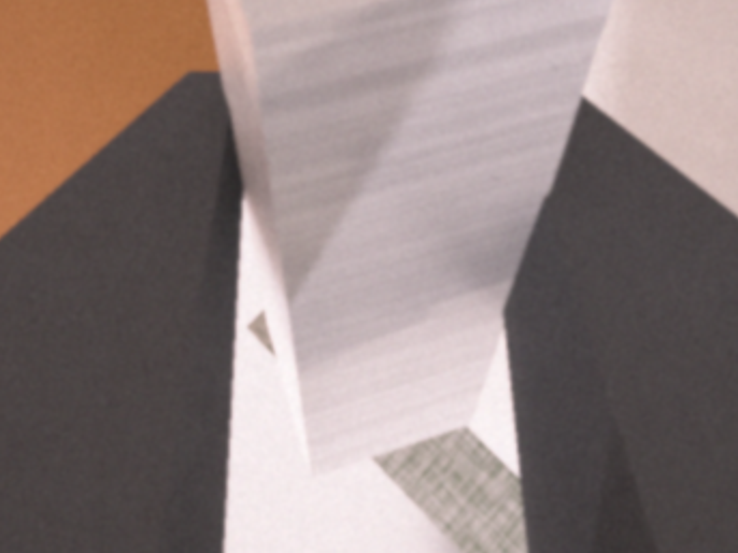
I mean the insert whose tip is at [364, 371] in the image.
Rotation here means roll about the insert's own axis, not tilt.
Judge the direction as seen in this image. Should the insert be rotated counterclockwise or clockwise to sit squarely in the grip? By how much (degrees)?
clockwise, 17.3 degrees
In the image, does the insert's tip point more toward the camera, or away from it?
away
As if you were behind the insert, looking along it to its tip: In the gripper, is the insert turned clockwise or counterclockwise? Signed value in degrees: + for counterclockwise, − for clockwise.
17.3
